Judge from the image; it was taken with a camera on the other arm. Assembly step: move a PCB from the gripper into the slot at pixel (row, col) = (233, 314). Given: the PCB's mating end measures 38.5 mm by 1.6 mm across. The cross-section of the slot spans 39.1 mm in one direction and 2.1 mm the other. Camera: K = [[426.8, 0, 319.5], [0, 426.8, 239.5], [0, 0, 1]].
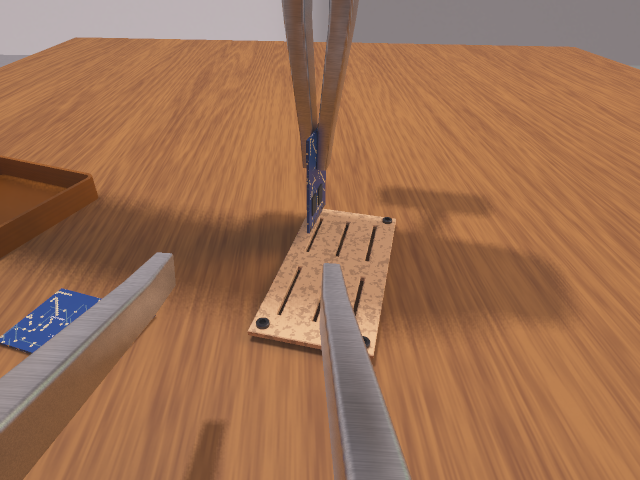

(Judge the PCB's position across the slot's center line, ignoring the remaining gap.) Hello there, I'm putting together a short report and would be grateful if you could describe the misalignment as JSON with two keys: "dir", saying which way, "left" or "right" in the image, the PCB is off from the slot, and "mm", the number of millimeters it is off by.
{"dir": "right", "mm": 1.0}

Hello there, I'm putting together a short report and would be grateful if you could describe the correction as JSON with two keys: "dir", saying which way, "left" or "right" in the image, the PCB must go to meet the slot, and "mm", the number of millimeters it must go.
{"dir": "left", "mm": 1.0}

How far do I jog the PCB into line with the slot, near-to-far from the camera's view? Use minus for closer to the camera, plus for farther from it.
-7.6 mm

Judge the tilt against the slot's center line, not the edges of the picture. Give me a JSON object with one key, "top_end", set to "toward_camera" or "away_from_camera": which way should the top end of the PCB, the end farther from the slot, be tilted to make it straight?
{"top_end": "toward_camera"}

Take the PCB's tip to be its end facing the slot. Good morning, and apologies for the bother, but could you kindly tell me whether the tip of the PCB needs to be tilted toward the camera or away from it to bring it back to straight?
Away

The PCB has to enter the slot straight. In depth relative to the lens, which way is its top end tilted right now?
Away from the lens
